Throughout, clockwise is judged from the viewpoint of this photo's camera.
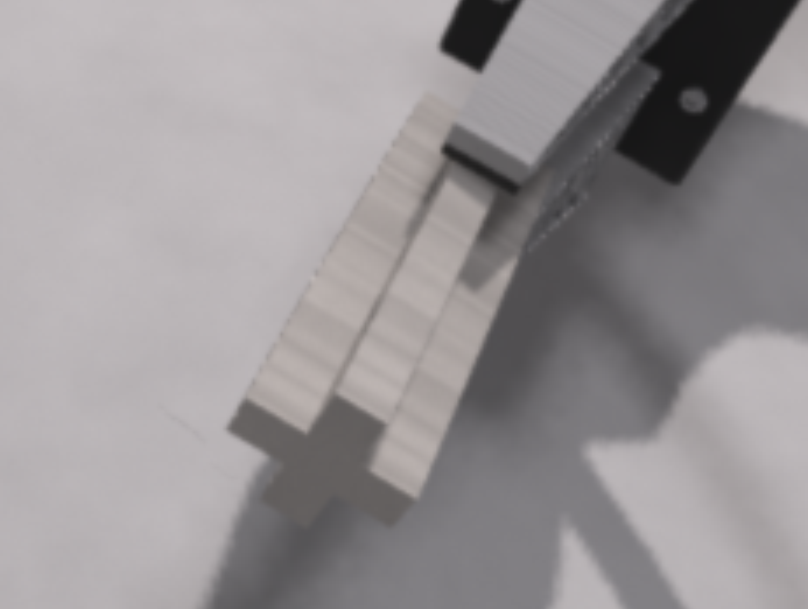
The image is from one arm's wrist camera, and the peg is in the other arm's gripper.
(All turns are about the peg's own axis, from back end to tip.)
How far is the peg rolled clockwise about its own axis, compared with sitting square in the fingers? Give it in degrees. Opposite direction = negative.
7
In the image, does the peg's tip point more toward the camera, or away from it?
toward
